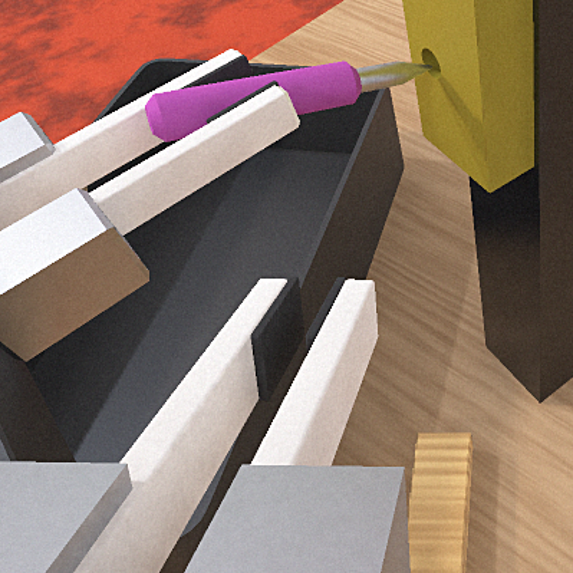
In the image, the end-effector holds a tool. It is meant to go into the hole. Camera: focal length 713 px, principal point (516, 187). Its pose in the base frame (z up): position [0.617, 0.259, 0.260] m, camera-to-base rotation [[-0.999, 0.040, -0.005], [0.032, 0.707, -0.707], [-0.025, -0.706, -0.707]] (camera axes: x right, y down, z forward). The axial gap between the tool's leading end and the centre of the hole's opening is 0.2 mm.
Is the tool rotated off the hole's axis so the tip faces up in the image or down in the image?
down
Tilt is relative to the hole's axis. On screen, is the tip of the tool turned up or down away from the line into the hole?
down
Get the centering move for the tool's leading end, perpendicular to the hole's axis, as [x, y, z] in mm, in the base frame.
[0.2, -0.2, 0.8]
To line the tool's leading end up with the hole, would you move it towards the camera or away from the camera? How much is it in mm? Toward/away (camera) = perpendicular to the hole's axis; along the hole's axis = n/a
0.3 mm towards
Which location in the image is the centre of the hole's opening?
(431, 63)
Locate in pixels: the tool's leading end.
(431, 66)
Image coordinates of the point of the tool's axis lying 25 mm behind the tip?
(334, 85)
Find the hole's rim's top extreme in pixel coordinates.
(423, 48)
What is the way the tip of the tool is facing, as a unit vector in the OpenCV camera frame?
[0.84, -0.25, 0.49]
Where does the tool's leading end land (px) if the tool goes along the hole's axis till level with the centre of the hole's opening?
(432, 66)
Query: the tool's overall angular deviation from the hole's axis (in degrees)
13
